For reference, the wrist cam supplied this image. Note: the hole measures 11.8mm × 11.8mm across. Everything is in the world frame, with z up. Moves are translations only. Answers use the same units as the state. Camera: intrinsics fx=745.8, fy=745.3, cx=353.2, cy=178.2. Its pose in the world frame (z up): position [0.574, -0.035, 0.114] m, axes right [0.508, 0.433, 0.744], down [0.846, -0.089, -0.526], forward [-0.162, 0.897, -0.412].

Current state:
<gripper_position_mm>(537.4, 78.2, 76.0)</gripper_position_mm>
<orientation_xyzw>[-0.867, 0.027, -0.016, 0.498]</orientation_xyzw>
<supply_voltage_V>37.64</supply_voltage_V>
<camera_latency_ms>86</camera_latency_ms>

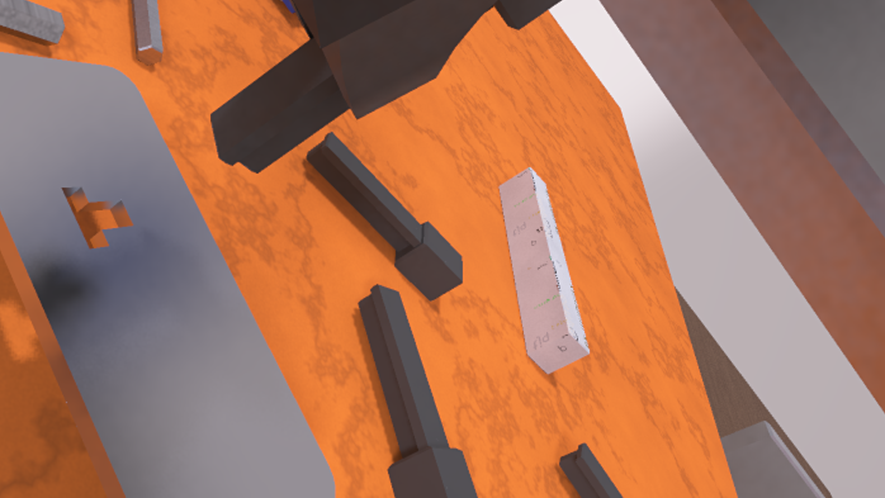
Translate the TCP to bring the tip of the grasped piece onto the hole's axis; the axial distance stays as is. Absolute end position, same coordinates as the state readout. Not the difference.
(534.8, 68.6, 76.0)
